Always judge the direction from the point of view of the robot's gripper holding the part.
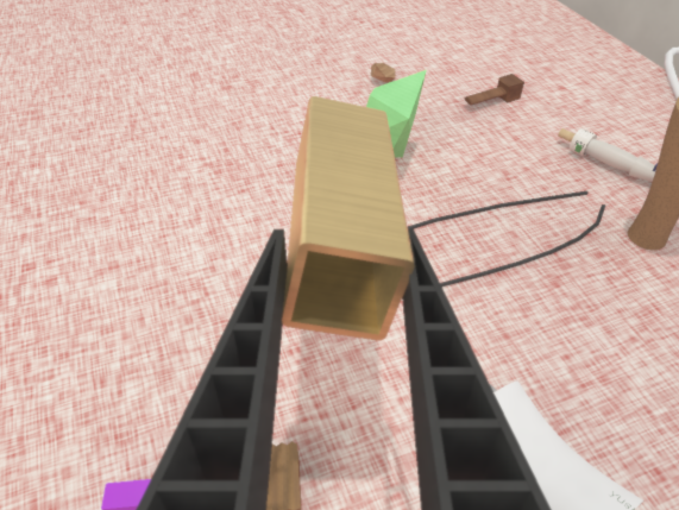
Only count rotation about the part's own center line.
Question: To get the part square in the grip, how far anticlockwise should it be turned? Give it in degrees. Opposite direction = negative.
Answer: 13
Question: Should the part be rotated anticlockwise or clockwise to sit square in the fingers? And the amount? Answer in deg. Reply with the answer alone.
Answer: 13 degrees anticlockwise
